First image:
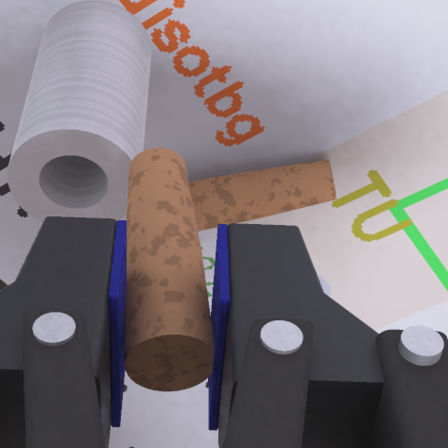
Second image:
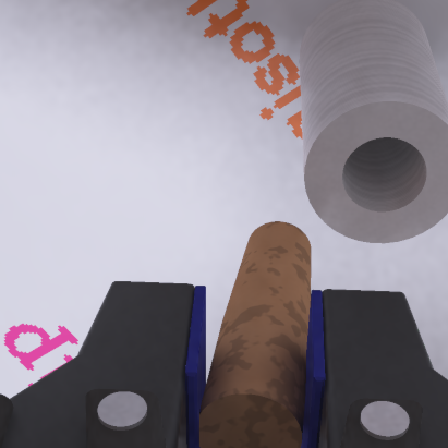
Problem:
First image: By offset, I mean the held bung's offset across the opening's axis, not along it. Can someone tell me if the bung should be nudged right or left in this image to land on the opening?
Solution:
It should be nudged left.

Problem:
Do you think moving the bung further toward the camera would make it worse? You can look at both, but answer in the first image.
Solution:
Yes

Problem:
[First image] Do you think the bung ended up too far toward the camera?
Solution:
Yes

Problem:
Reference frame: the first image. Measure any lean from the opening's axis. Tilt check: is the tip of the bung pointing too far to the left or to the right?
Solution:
left

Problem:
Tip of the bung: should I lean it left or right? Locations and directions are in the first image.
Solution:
Right.

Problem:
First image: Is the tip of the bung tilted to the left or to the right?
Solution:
The tip is tilted to the left.
